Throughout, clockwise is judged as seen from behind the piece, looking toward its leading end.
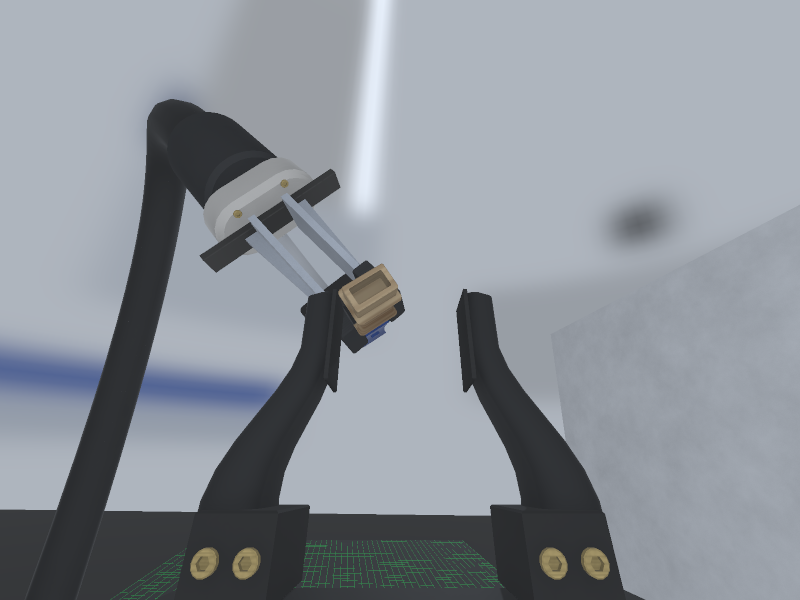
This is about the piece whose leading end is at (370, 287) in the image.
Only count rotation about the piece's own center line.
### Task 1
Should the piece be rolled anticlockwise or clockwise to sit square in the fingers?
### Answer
clockwise
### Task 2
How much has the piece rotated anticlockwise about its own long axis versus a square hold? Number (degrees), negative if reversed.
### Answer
7
